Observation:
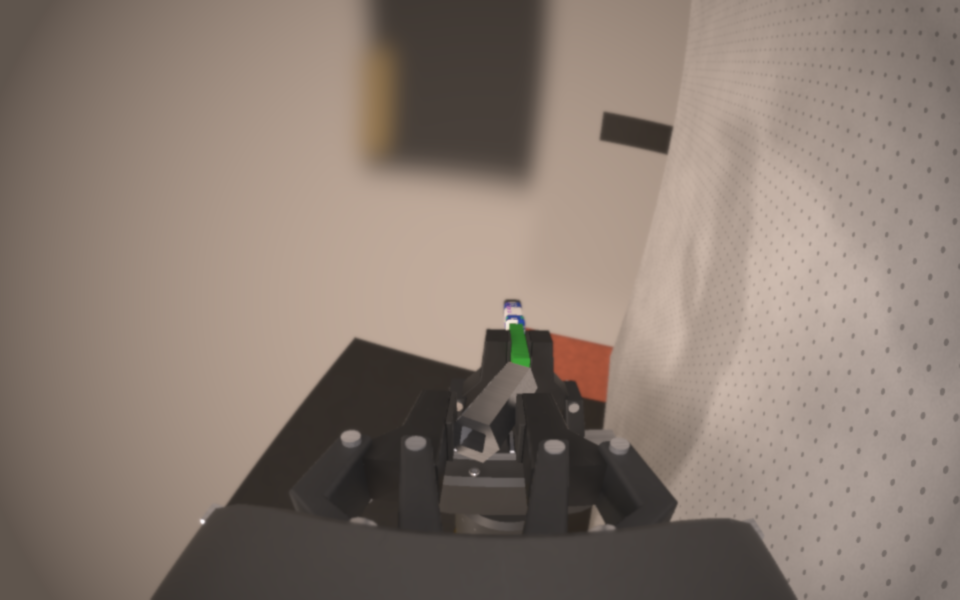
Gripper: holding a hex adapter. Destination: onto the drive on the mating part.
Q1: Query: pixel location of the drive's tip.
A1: (521, 366)

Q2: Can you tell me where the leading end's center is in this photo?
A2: (516, 381)

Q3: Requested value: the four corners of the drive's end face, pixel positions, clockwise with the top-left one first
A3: (513, 358), (530, 358), (528, 373), (512, 373)

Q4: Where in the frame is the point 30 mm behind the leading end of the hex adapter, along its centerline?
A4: (482, 427)

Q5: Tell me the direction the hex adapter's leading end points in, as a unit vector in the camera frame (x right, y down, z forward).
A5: [0.39, -0.25, 0.89]

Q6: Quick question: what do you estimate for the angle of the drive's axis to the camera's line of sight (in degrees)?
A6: 28°

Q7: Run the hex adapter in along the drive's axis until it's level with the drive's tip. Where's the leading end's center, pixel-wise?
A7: (514, 363)

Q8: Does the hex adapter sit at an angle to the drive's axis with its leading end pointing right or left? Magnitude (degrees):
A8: right, 21°

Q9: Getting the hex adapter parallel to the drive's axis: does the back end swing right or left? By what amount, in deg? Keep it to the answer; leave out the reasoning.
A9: right, 21°

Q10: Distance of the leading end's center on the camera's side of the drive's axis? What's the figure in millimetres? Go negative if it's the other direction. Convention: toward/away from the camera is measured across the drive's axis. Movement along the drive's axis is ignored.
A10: 1.5

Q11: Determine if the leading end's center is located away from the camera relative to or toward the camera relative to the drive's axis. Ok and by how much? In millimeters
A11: toward, 1.5 mm

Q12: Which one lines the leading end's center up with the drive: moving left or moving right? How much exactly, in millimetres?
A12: right, 2.3 mm

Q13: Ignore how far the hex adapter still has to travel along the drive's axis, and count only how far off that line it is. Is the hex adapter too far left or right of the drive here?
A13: left

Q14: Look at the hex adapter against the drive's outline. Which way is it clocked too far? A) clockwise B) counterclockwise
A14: A

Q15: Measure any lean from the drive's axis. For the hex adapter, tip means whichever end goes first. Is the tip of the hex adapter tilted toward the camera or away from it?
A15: away

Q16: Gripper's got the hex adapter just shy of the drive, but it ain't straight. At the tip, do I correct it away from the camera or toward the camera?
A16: Toward
